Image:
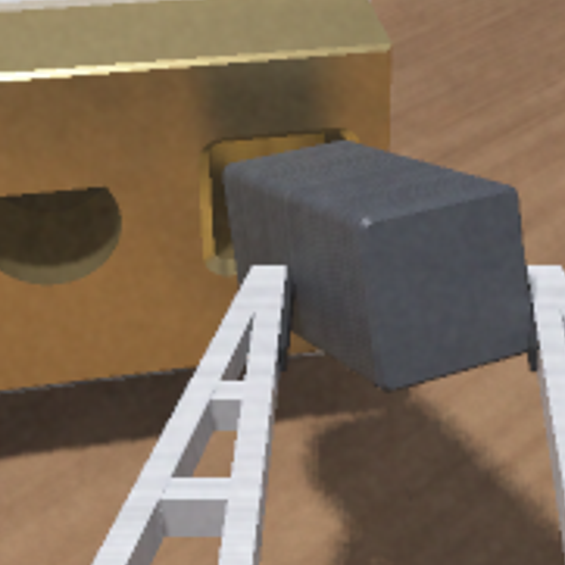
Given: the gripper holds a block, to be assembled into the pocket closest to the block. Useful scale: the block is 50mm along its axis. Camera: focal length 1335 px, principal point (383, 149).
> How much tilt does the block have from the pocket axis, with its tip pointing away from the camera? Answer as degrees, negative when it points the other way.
17

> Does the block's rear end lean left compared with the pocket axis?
No

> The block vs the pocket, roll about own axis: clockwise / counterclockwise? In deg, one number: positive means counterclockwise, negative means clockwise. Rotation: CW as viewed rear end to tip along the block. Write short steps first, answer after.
Across its tip, its midline runs from (288, 155) to (305, 283)
Matched to the pocket, that would run from (289, 154) to (304, 284)
So it's rolled about 1° counterclockwise
Answer: 1

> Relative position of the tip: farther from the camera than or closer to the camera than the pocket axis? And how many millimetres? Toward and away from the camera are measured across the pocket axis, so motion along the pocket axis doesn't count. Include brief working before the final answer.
Tip at (296, 220), pocket at (281, 203)
Gap along the axis ≈ 17.6 mm
Pushed straight in, it lands at (279, 164)
Its miss has a component of 37.8 px closer to the camera
Scale that way ≈ 5.05 px/mm
Offset = 37.8 / 5.05 = 7.5 mm
Answer: 7.5 mm closer

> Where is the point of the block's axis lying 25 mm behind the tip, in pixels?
(364, 250)

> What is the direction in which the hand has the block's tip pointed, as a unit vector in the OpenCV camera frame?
[-0.43, -0.12, 0.89]
